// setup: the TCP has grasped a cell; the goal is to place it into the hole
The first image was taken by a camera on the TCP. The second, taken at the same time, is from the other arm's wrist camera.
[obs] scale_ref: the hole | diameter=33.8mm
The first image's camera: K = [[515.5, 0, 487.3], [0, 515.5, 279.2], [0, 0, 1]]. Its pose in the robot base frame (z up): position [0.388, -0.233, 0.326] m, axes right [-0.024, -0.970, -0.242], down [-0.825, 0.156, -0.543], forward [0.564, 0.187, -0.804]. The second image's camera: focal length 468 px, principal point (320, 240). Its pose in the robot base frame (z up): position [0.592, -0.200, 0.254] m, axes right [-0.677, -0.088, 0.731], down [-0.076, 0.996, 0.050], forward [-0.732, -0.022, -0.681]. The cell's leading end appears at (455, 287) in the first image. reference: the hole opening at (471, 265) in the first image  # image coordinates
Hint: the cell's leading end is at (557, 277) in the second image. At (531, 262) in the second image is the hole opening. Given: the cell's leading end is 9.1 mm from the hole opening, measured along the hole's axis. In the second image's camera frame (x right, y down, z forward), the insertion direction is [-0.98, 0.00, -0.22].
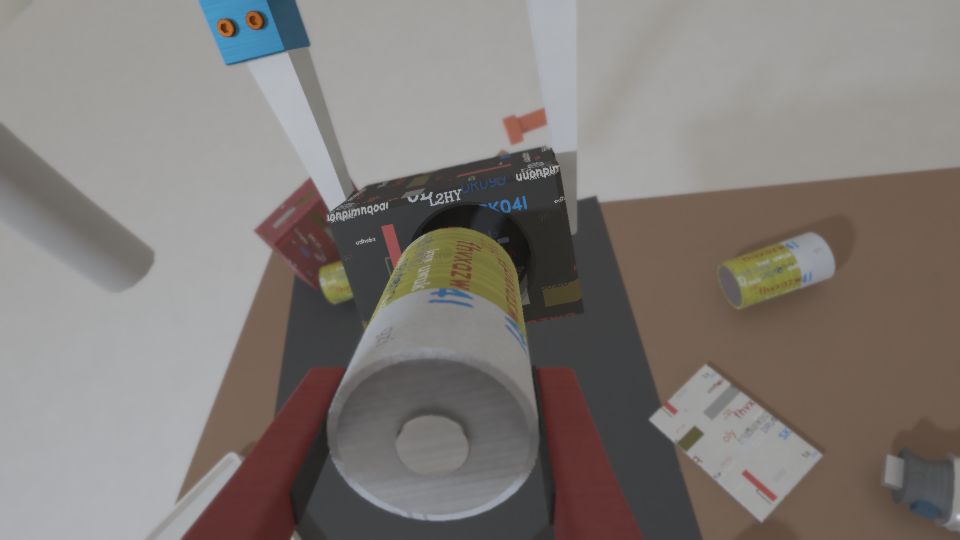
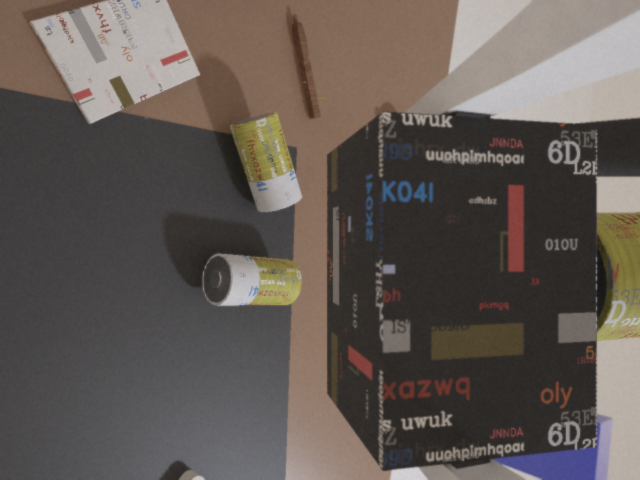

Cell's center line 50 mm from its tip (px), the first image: (439, 400)
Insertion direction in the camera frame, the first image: [0.03, -0.35, 0.93]
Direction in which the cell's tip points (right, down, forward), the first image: [0.00, -0.38, 0.93]
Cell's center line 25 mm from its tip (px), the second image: (636, 273)
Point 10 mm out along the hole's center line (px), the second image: (566, 261)
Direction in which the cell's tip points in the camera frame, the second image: [-0.97, 0.02, -0.25]
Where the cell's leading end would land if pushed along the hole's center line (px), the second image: (526, 278)
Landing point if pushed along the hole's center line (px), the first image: (458, 275)
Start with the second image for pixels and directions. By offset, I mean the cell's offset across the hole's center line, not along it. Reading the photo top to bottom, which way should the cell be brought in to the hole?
Toward the top
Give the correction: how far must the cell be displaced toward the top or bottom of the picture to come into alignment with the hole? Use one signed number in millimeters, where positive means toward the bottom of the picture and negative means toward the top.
-4 mm
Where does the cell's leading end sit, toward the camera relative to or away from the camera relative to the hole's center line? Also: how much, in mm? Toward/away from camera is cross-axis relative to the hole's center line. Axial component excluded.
Away, 2 mm
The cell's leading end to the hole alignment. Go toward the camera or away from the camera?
Toward
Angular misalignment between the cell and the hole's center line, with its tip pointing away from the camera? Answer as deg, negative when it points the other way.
-1.8
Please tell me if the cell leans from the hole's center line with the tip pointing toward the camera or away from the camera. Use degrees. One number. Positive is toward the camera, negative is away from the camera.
1.8
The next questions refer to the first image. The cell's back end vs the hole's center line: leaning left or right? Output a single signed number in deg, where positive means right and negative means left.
1.9
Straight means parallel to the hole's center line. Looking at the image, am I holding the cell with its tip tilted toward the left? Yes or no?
Yes
